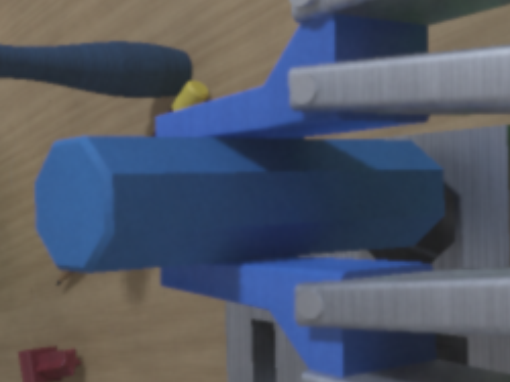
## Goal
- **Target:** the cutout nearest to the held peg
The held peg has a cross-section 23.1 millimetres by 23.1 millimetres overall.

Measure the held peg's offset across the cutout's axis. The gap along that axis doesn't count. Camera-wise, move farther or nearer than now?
Farther

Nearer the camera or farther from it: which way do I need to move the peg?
Farther from it.

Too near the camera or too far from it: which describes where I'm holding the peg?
Too near the camera.

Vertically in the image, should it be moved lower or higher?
Lower

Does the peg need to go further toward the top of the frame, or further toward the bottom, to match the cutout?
Further toward the bottom
